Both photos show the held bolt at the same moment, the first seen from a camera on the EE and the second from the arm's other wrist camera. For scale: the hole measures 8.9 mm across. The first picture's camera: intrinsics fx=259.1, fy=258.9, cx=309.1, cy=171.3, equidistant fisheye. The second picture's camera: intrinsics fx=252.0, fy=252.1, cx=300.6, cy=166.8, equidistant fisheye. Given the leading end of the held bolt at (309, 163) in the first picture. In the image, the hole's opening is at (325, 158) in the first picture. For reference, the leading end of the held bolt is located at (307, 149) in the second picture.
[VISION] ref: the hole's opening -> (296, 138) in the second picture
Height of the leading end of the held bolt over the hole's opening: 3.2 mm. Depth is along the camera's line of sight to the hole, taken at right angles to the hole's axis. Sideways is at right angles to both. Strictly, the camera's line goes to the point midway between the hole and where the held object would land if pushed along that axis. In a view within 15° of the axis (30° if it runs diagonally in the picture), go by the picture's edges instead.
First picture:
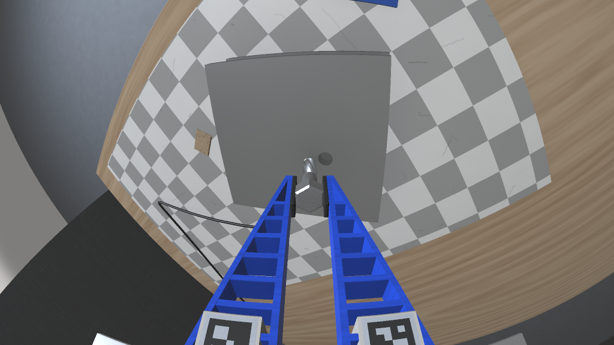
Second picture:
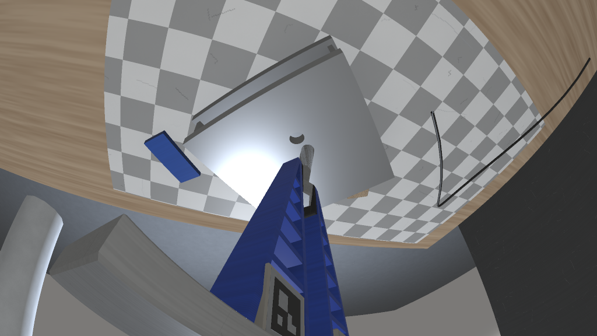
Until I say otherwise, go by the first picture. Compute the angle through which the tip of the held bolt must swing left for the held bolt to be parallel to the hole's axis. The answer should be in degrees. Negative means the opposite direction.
-11

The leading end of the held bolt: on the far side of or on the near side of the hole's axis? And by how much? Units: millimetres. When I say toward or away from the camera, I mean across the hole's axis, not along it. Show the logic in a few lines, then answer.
The first picture: tip at (309, 163), hole at (325, 158)
The second picture: tip at (307, 149), hole at (296, 138)
Let g be the gap along the axis, d the offset away from the first picture's camera, and s the offset to the right in the first picture
s ≈ -7.2 mm
In the first picture it looks 6.4 mm out along the axis: 0.5 g + 0.86 d + 0.04 s = 6.4
In the second picture it looks 7.8 mm out along the axis: 0.63 g + 0.04 d - 0.77 s = 7.8
Solving: g = 3.2 mm, d = 5.9 mm
Final answer: 5.9 mm to the far side

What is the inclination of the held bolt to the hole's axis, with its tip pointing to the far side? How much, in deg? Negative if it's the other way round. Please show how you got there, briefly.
Tip at (309, 163)
30 mm back along its center line: (309, 186)
If it were straight, that would be at (294, 191)
The difference has a component of 10.6 px to the near side
At about 1.58 px/mm, that's 10.6 / 1.58 = 6.7 mm
Its back end leans asin(6.7 / 30) = 13° that way, so its tip points to the far side
Final answer: 13

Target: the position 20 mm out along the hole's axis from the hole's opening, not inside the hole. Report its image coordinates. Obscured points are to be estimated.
(317, 176)

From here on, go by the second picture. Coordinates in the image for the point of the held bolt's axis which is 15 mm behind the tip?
(304, 163)

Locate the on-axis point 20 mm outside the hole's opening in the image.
(300, 161)

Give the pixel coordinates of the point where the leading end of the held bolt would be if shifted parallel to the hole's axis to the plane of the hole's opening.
(307, 146)

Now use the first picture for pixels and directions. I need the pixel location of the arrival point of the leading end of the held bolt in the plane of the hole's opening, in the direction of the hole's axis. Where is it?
(310, 161)

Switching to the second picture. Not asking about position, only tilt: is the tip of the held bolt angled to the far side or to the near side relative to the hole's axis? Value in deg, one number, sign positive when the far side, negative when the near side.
12

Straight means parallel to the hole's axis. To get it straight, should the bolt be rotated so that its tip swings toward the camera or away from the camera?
Toward the camera

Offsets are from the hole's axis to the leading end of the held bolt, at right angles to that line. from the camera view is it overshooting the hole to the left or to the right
to the right

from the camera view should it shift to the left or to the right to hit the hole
to the left
